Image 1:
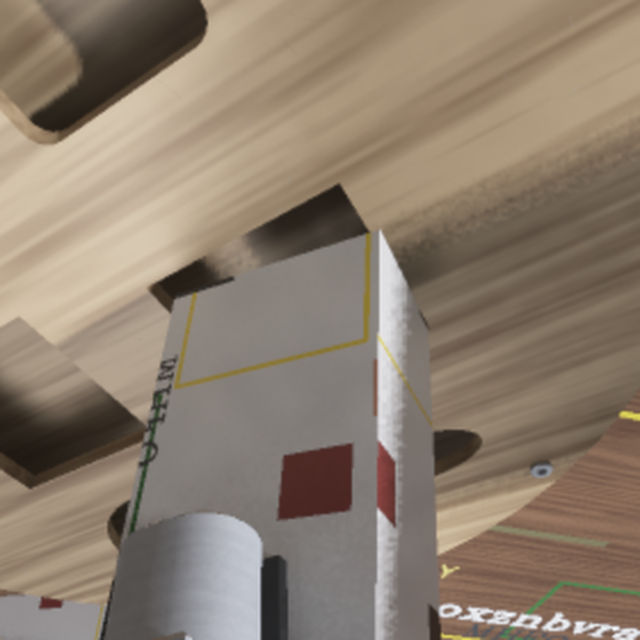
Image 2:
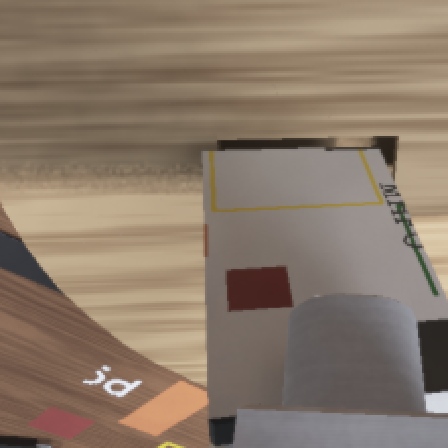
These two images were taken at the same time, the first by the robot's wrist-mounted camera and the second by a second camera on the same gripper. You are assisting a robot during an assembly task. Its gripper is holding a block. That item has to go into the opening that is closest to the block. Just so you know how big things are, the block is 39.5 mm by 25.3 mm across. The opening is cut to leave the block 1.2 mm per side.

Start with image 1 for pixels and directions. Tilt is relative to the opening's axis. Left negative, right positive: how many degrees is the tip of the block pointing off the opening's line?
4°

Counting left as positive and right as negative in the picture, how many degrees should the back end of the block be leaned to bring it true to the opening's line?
-4°

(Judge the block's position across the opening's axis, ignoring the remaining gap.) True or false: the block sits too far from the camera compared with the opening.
False

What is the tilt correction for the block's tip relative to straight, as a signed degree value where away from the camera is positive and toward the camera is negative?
+9°

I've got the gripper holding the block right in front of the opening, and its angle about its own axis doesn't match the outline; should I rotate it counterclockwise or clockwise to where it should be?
Rotate it 5° counterclockwise.

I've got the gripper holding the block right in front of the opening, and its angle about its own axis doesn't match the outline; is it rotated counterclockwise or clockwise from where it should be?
It's rotated 5° clockwise from where it should be.

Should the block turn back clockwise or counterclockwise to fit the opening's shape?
counterclockwise

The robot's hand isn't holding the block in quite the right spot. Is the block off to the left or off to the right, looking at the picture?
It's off to the right.
